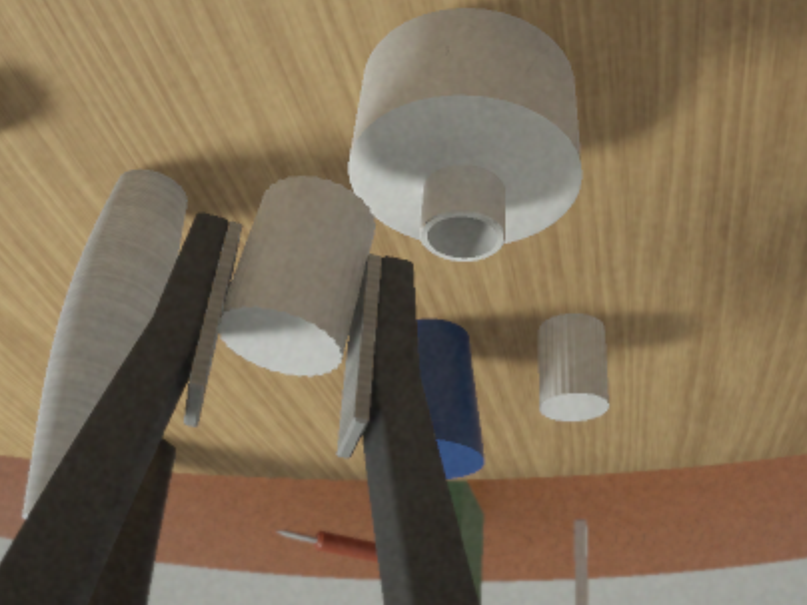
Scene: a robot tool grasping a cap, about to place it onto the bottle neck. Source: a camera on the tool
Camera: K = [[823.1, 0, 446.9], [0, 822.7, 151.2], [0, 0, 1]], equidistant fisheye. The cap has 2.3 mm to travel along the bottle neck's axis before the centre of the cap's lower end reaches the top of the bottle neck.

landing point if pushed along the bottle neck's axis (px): (320, 206)
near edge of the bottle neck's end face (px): (468, 212)
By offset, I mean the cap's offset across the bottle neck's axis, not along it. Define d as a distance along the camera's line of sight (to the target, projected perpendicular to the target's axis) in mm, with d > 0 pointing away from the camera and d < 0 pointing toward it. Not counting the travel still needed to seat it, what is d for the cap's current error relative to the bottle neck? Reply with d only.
-5.1
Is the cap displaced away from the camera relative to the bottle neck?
No
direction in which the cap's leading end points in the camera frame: [0.15, -0.71, 0.69]
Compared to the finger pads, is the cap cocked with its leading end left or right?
right
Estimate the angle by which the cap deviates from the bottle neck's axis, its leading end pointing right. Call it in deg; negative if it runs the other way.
6
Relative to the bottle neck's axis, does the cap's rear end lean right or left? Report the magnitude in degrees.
left, 6°
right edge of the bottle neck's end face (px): (504, 242)
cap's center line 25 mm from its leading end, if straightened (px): (298, 331)
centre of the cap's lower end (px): (318, 215)
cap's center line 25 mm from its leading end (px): (283, 327)
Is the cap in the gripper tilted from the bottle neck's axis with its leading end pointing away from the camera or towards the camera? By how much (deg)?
away, 1°
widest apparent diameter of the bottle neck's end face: 86 px
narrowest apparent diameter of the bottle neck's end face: 50 px
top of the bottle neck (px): (462, 238)
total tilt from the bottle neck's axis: 6°
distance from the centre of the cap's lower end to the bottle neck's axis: 28.2 mm
